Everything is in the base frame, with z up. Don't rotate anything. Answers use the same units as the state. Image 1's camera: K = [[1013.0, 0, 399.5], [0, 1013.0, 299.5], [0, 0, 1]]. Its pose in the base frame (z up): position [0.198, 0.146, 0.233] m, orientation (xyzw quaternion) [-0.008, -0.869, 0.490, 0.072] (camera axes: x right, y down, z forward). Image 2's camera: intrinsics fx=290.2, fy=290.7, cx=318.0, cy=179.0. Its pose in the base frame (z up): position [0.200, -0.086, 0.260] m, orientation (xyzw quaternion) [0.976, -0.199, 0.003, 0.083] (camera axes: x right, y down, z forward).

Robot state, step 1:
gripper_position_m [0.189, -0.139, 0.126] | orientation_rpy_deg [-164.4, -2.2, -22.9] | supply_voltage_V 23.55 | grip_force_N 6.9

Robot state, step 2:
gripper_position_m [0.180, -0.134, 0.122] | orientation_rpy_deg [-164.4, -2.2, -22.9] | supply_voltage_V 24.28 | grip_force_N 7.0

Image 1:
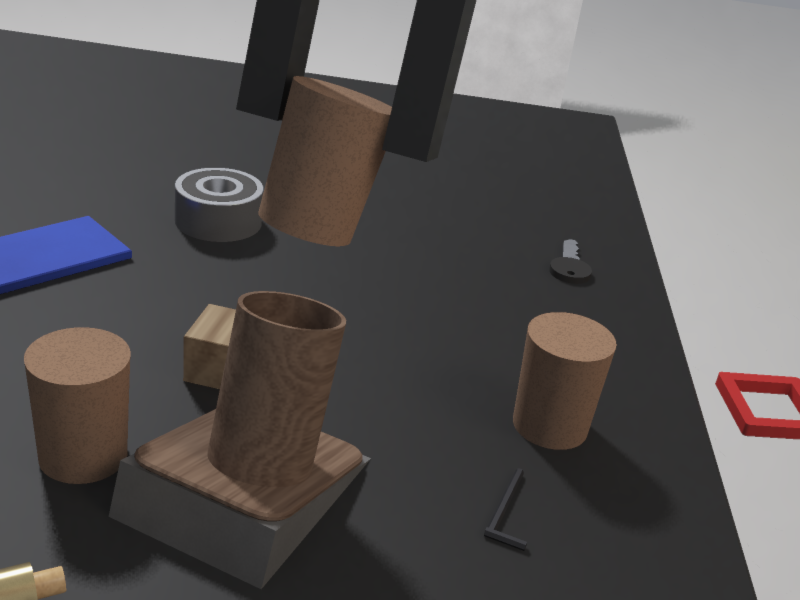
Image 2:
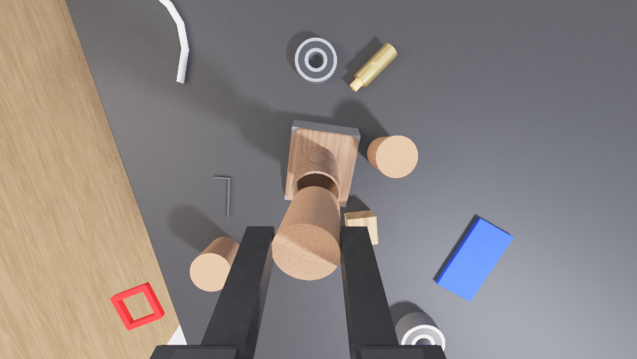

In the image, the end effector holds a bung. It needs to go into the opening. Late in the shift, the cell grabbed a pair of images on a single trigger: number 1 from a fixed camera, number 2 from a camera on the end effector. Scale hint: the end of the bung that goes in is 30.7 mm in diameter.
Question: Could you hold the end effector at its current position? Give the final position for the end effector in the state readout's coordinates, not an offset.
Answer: [0.180, -0.134, 0.122]

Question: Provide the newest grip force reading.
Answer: 7.0 N

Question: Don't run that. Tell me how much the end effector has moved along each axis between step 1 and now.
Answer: [-0.009, 0.005, -0.004]
